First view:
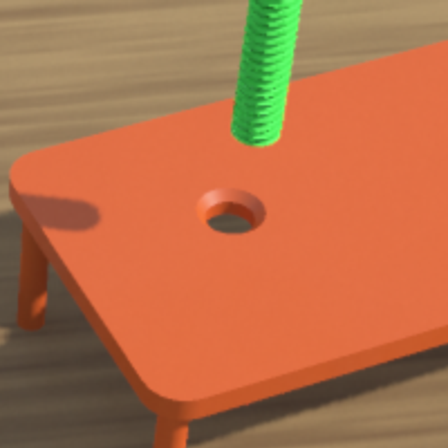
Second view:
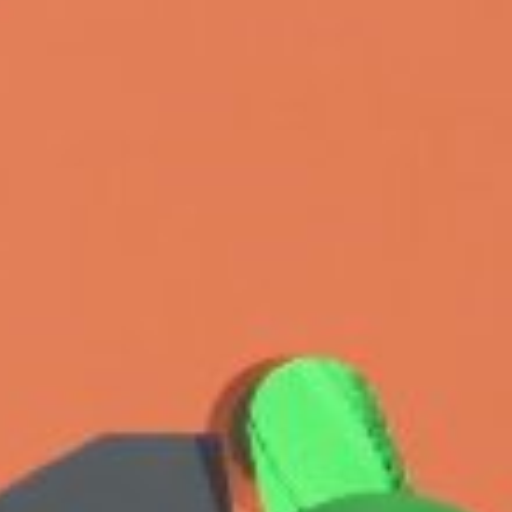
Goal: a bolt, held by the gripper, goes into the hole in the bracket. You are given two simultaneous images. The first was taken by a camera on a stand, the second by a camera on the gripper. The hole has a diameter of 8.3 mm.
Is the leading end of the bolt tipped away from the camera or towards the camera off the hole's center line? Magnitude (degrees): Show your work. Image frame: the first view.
Leading end at (255, 132)
20 mm back along its center line: (271, 26)
If it were straight, that would be at (271, 26)
The difference has a component of 0.1 px away from the camera
At about 4.09 px/mm, that's 0.1 / 4.09 = 0.0 mm
Its rear end leans asin(0.0 / 20) = 0° that way
=> 0 degrees
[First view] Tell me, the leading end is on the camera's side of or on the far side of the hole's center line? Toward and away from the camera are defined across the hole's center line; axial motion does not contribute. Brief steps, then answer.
The first view: leading end at (255, 132), hole at (231, 211)
The second view: leading end at (314, 420), hole at (292, 440)
Let g be the gap along the axis, d the offset away from the first view's camera, and s the offset to the right in the first view
s ≈ 1.9 mm
In the first view it looks 12.5 mm out along the axis: 0.76 g + 0.65 d = 12.5
In the second view it looks -0.8 mm out along the axis: 0.22 g + 0.81 d - 0.54 s = -0.8
Solving: g = 21.1 mm, d = -5.5 mm
=> Camera's side
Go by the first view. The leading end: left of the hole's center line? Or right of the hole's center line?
Right
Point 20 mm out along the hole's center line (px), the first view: (245, 114)
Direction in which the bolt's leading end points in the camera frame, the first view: [0.02, 0.65, 0.76]
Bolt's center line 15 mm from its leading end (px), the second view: (331, 478)
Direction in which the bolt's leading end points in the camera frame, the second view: [0.02, -0.19, 0.98]
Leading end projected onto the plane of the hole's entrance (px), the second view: (294, 350)
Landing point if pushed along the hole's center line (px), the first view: (239, 235)
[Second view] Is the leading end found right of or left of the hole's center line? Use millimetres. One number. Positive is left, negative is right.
-0.1
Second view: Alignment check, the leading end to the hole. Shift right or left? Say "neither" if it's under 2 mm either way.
neither
